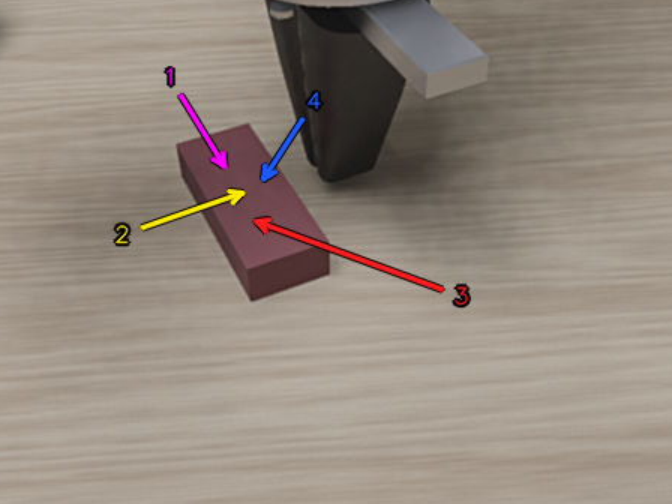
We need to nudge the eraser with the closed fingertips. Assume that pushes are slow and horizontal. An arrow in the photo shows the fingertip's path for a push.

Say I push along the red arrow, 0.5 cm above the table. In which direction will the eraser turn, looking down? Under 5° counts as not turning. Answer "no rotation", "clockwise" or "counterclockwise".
clockwise
